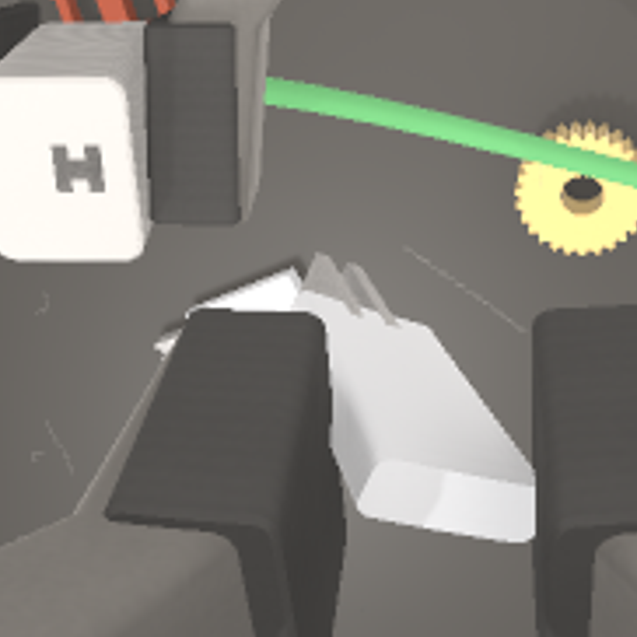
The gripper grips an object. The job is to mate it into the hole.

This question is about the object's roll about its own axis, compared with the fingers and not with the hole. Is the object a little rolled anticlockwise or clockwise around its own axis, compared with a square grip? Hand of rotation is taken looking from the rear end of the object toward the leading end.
clockwise
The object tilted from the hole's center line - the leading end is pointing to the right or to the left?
left
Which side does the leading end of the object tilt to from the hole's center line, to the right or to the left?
left
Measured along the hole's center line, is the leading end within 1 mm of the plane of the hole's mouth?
no
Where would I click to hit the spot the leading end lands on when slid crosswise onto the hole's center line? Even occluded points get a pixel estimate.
(70, 182)
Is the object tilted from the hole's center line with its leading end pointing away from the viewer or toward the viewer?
away
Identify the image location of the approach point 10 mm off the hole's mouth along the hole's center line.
(58, 202)
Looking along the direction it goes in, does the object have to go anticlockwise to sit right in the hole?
Yes
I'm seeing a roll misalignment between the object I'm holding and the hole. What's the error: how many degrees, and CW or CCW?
27° CW
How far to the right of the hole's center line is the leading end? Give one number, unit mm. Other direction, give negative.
30
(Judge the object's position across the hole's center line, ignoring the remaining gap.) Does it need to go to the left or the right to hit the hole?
left
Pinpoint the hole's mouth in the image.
(78, 169)
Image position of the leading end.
(329, 279)
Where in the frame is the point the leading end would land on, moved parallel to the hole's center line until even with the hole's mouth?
(329, 263)
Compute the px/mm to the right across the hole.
8.7
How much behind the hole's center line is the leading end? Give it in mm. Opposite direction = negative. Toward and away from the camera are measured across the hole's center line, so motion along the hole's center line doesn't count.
3
